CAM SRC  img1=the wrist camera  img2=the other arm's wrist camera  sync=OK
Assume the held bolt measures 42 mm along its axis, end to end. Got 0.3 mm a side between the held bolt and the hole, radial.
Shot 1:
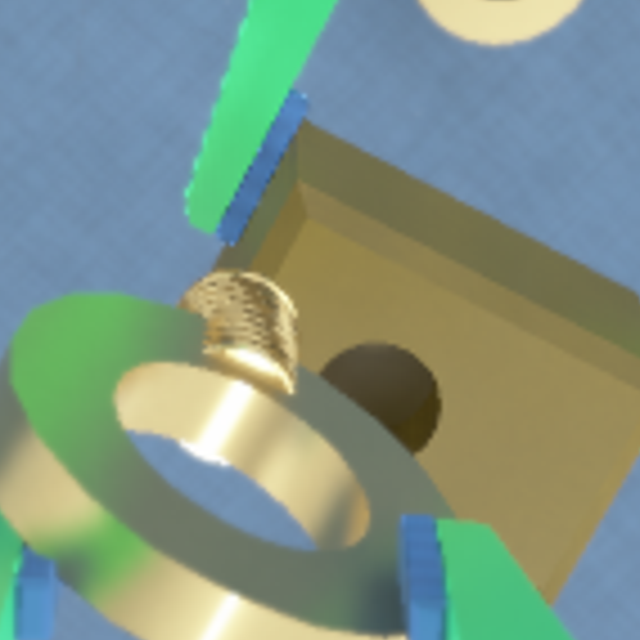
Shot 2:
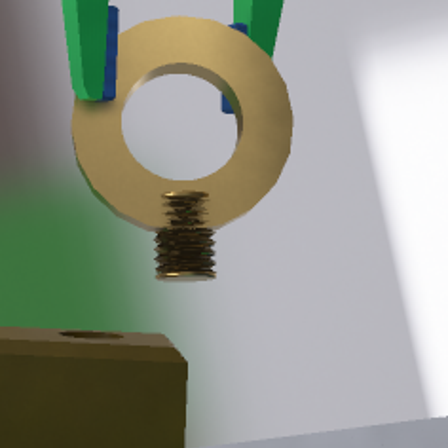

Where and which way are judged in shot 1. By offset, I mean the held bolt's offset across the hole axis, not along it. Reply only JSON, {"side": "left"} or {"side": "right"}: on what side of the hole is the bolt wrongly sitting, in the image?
{"side": "left"}
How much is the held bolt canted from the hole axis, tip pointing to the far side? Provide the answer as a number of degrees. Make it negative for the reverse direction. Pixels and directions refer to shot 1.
-9
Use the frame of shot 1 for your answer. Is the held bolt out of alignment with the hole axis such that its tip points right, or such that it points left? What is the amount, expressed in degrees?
Right, 1 degree
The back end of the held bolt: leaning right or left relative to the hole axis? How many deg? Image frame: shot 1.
Left, 1 degree
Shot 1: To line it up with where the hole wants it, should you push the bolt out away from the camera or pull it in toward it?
Push out
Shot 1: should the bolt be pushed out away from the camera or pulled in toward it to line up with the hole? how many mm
pushed out away from the camera, 10 mm
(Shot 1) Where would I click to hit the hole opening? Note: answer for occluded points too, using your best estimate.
(375, 405)
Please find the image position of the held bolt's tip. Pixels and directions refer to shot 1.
(235, 324)
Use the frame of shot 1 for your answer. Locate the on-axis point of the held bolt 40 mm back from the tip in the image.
(212, 613)
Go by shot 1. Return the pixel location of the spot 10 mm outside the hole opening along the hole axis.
(380, 446)
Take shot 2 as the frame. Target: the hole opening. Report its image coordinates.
(91, 335)
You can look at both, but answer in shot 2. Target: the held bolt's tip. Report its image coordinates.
(185, 279)
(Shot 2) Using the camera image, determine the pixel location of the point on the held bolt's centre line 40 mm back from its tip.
(176, 34)
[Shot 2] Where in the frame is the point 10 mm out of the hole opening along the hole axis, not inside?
(93, 272)
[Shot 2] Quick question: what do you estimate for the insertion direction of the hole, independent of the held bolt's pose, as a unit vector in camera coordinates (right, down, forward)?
[-0.04, 1.00, -0.02]
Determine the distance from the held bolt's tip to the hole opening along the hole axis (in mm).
10 mm
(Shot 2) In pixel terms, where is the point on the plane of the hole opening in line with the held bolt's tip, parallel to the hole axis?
(183, 341)
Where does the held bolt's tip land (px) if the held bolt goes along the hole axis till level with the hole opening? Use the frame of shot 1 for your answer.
(237, 289)
